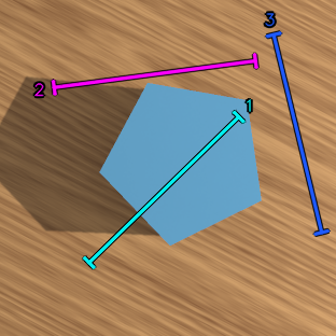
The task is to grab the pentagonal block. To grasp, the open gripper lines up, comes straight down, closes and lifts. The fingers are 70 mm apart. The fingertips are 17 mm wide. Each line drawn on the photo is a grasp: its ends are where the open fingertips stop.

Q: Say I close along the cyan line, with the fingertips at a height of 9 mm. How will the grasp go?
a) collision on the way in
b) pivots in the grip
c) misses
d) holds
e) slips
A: a
